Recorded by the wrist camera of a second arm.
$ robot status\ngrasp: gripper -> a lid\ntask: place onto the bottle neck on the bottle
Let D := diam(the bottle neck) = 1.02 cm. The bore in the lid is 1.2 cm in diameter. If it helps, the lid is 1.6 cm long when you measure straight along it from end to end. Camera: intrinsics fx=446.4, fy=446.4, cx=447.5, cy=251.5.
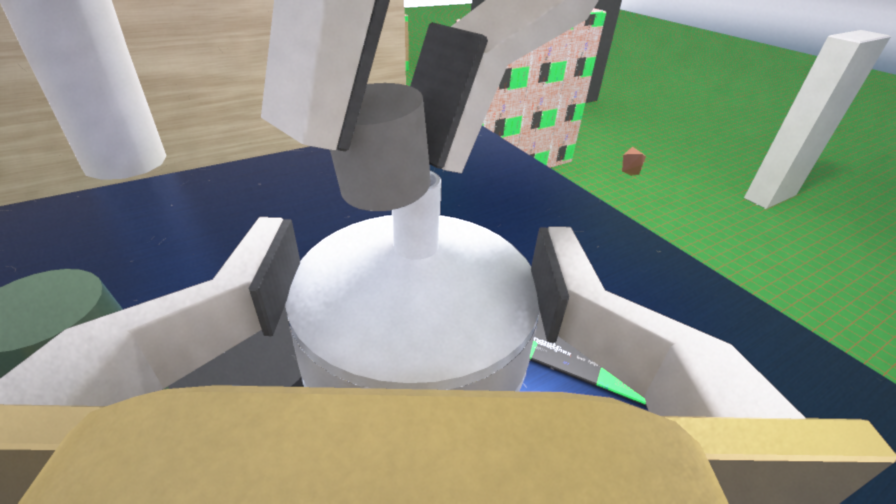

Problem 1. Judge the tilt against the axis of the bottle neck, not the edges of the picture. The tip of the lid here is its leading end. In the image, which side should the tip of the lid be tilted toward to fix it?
Left

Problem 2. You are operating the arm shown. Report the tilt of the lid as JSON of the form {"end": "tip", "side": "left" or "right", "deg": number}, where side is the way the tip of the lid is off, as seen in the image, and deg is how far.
{"end": "tip", "side": "right", "deg": 6}

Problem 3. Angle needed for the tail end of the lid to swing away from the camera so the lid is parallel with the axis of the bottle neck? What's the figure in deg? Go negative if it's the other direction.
5

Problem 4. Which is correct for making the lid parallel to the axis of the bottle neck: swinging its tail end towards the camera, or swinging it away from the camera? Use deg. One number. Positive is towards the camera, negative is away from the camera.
-5

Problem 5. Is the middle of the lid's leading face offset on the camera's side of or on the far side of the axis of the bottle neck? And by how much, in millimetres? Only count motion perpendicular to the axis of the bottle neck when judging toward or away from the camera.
camera's side, 8.3 mm

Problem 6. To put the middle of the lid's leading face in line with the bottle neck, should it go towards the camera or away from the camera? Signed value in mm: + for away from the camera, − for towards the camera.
8.3

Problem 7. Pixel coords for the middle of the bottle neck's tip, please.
(416, 179)

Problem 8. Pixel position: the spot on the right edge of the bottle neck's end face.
(440, 179)

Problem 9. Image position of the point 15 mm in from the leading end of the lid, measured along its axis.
(372, 107)

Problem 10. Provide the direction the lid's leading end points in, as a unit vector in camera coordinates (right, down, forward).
[0.06, 0.75, 0.66]

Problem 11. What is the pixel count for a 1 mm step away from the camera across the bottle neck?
2.2

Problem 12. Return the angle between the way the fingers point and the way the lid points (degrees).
31°

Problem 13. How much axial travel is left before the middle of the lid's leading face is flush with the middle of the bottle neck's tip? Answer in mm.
2.8 mm

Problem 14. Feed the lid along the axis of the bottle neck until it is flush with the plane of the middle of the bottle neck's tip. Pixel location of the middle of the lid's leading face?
(386, 199)

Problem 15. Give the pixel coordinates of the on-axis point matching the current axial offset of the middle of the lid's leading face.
(416, 166)

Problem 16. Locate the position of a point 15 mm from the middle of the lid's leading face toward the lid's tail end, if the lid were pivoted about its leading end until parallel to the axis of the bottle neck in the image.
(382, 104)

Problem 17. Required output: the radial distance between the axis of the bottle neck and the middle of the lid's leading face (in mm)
10.1 mm
